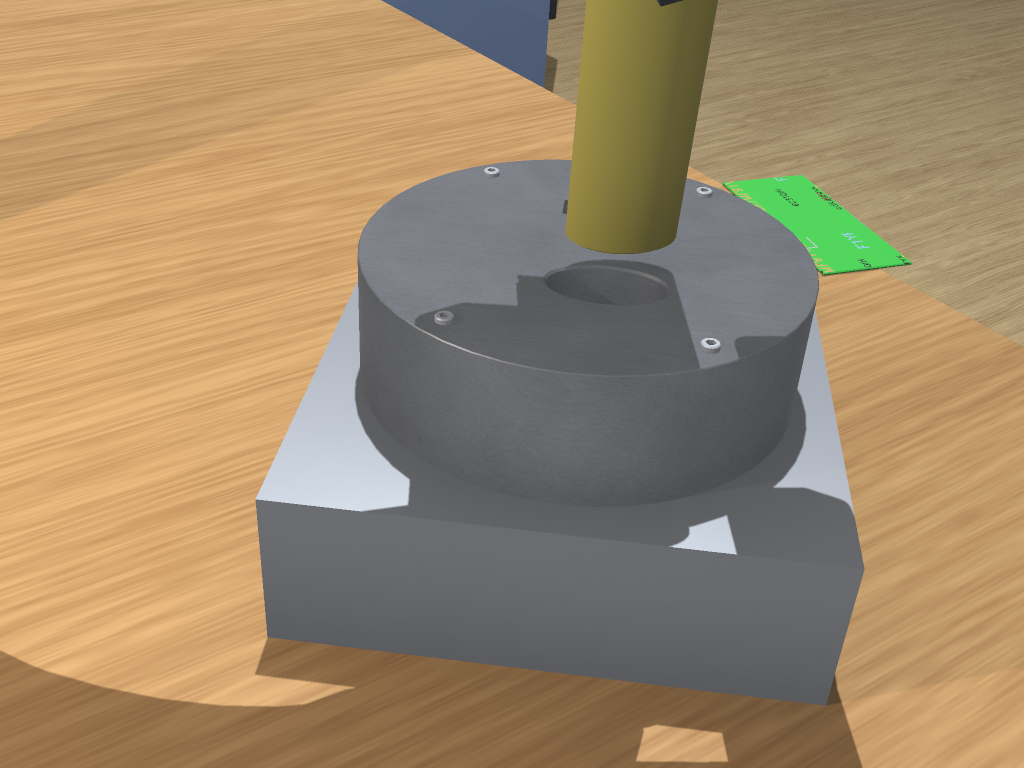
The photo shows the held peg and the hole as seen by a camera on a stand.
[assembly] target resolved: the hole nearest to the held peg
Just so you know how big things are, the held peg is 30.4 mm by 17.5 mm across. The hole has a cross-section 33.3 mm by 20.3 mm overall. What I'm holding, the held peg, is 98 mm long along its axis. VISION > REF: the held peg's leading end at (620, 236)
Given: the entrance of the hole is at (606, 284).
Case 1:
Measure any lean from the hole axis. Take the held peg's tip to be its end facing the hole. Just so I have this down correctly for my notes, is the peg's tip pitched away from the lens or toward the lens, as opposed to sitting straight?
Away
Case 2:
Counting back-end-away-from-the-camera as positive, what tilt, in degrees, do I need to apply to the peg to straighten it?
13 degrees
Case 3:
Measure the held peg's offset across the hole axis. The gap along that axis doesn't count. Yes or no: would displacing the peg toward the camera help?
Yes
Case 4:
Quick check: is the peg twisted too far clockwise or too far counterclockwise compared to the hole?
counterclockwise
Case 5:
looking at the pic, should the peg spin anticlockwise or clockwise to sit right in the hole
clockwise
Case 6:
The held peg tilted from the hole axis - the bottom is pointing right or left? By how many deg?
left, 1 degree
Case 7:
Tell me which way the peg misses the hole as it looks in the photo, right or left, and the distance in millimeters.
Right, 2.2 millimeters
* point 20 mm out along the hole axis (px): (614, 217)
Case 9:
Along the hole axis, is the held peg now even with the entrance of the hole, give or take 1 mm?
no
